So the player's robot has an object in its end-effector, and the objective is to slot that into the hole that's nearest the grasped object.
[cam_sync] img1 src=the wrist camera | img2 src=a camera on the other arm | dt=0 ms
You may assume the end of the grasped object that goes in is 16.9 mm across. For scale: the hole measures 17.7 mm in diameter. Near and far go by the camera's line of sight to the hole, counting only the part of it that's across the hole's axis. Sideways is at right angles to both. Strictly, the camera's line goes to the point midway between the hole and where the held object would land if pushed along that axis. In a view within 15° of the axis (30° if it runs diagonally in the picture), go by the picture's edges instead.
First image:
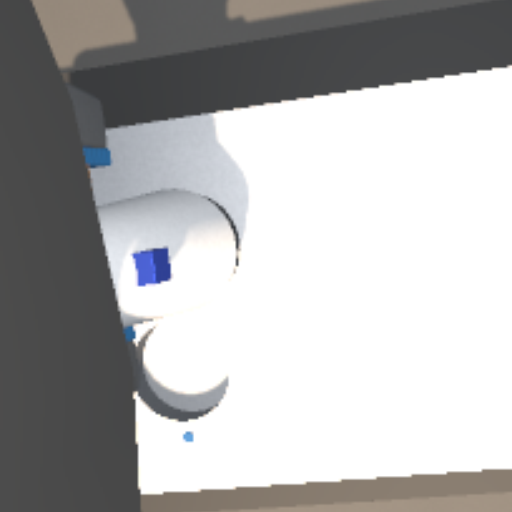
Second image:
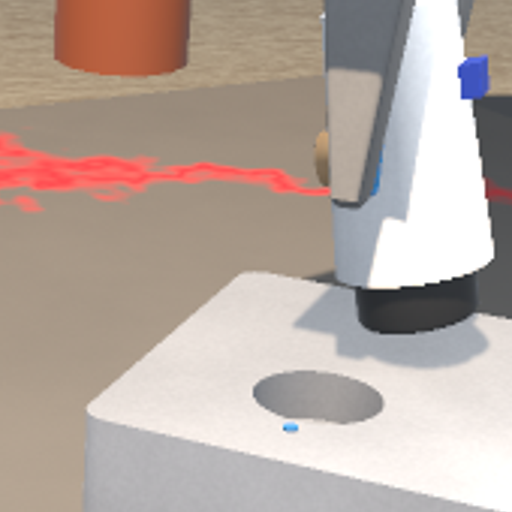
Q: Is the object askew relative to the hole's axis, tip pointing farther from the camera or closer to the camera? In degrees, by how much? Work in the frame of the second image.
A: closer, 2 degrees
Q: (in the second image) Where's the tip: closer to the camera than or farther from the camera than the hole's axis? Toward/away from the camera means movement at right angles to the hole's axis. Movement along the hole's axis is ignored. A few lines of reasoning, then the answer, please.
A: The second image: tip at (418, 314), hole at (318, 396)
The first image: tip at (195, 245), hole at (179, 371)
Let g be the gap along the axis, d the offset away from the second image's camera, and s the offset to the right in the second image
s ≈ 12.0 mm
In the second image it looks 12.7 mm out along the axis: 0.92 g + 0.39 d - 0.01 s = 12.7
In the first image it looks -14.6 mm across the axis (down is positive): -0.96 d + 0.3 s = -14.6
Solving: g = 5.9 mm, d = 19.0 mm
=> farther
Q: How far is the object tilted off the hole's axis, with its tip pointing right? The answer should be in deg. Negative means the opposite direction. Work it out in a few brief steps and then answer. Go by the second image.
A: Tip at (418, 314)
20 mm back along its center line: (404, 170)
If it were straight, that would be at (441, 171)
The difference has a component of 37.1 px left
At about 7.53 px/mm, that's 37.1 / 7.53 = 4.9 mm
Its tail end leans asin(4.9 / 20) = 14° that way, so its tip points right
=> 14
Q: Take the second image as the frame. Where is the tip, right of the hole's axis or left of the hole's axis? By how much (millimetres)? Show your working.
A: Tip at (418, 314), hole at (318, 396)
Gap along the axis ≈ 5.9 mm
Pushed straight in, it lands at (412, 354)
Its miss has a component of 87.2 px right
Scale that way ≈ 7.27 px/mm
Offset = 87.2 / 7.27 = 12.0 mm
=> right, 12.0 mm
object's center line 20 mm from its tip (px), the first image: (129, 262)
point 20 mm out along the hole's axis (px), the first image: (145, 397)
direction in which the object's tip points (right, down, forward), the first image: [0.43, -0.15, 0.89]
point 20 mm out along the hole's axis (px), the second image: (336, 250)
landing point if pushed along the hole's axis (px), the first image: (203, 243)
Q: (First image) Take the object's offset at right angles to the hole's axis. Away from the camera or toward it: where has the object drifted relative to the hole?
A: Toward it
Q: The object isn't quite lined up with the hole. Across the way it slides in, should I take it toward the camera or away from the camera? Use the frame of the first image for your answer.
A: away
